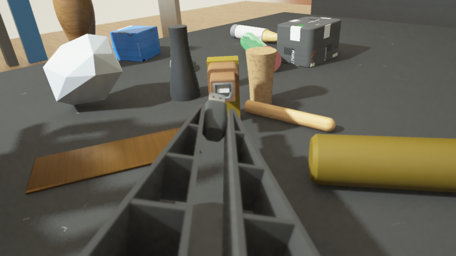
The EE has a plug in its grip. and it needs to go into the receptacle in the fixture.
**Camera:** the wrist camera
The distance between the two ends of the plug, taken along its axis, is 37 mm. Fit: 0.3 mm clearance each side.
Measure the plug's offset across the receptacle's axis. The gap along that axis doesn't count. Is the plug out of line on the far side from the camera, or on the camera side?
On the far side from the camera, 2.5 mm.
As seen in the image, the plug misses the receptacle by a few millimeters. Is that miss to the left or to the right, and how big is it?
To the left, 3.7 mm
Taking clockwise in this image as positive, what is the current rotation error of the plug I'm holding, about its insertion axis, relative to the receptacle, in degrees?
+13°
